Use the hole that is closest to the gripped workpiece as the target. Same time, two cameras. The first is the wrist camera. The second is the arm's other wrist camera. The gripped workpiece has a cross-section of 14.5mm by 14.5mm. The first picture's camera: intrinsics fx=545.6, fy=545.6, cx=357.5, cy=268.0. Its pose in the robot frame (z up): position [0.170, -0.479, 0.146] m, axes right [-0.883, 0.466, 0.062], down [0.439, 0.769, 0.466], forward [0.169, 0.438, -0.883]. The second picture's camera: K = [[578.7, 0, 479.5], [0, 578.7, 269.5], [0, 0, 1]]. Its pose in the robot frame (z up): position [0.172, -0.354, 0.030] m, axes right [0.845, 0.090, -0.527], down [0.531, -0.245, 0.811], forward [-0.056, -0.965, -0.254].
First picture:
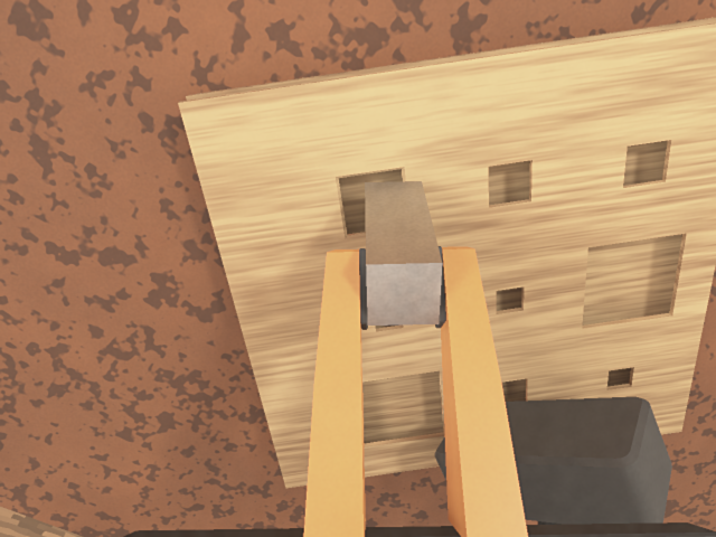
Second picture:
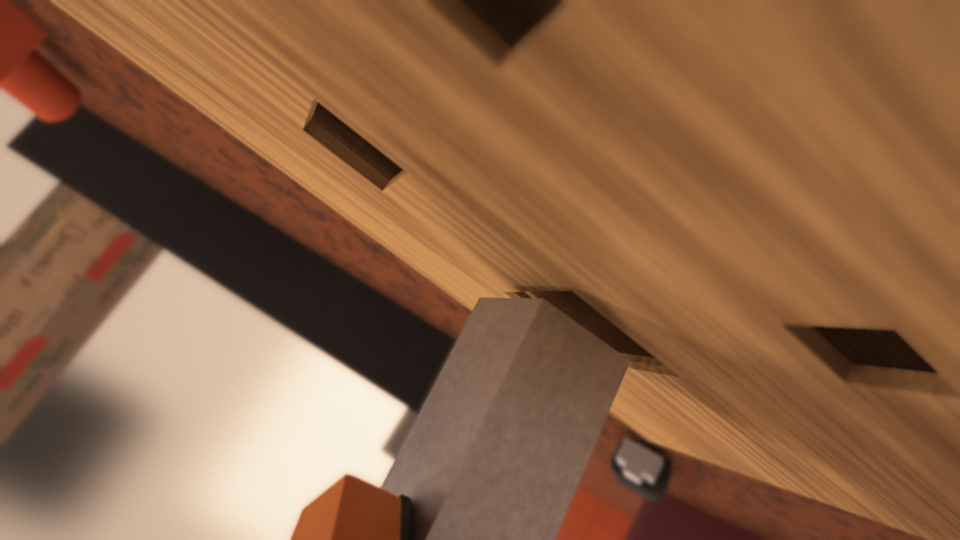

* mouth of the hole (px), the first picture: [373, 204]
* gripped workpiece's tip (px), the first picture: [393, 207]
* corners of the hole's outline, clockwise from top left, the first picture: [338, 179], [401, 169], [407, 228], [347, 236]
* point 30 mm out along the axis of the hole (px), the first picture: [386, 254]
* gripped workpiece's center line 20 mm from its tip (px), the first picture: [397, 244]
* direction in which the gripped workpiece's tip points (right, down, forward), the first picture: [0.00, -0.52, 0.86]
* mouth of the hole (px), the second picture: [584, 331]
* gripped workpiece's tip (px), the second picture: [551, 327]
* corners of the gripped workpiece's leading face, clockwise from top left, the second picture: [479, 297], [543, 298], [630, 361], [557, 350]
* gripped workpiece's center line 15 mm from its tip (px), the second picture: [497, 439]
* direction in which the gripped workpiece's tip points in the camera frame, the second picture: [0.45, -0.85, 0.28]
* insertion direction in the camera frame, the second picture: [0.53, -0.81, 0.25]
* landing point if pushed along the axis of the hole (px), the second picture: [561, 310]
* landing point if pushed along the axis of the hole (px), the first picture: [392, 204]
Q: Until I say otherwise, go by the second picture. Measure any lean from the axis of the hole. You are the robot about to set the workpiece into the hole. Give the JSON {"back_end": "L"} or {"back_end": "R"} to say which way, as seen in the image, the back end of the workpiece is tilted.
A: {"back_end": "R"}
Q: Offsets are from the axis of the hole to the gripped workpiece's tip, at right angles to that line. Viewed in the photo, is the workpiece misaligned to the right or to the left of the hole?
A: Left
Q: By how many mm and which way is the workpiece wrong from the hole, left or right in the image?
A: 4 mm left
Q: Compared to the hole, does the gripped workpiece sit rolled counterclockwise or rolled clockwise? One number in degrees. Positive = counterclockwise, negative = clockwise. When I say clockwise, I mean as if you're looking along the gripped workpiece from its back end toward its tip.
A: -6
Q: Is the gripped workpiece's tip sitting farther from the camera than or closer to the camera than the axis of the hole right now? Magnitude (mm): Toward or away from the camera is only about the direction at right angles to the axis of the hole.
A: 3 mm closer
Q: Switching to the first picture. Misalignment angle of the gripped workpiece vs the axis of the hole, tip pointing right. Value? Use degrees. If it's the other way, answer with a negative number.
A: +5
